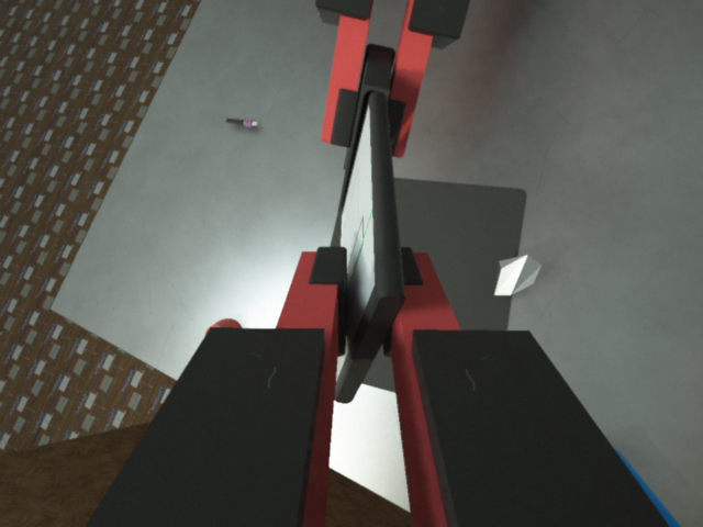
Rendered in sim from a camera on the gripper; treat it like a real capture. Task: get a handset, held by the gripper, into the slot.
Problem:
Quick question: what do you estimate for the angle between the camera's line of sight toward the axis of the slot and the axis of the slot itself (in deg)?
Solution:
33 degrees
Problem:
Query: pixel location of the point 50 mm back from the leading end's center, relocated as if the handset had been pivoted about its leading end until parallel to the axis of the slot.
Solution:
[351, 237]
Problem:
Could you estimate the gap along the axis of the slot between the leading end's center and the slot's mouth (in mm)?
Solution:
10.9 mm
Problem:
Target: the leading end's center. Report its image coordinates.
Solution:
[361, 161]
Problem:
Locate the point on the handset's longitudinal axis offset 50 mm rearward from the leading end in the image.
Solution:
[361, 239]
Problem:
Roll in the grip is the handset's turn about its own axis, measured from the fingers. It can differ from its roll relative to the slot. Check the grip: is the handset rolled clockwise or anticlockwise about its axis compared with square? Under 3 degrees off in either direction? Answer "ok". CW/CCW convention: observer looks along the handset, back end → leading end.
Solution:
Clockwise
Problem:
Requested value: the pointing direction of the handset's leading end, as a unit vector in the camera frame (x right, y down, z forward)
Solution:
[0.02, -0.75, 0.66]
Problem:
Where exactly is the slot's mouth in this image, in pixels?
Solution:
[360, 159]
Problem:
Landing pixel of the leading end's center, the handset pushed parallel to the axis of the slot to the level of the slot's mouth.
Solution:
[363, 149]
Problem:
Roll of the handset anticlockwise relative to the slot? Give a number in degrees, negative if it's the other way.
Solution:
-1
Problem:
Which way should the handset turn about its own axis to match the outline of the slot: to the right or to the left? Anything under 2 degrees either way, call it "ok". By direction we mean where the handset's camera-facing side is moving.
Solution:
ok
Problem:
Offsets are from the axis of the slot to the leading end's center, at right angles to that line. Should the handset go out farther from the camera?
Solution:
Yes
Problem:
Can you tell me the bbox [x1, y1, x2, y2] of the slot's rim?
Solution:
[343, 93, 381, 210]
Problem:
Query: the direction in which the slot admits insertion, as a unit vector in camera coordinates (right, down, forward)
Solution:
[0.10, -0.74, 0.66]
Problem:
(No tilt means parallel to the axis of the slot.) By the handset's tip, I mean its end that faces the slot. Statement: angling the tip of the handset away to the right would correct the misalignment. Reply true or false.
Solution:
true
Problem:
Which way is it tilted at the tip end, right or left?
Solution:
left
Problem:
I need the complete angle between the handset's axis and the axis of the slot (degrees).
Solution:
5 degrees
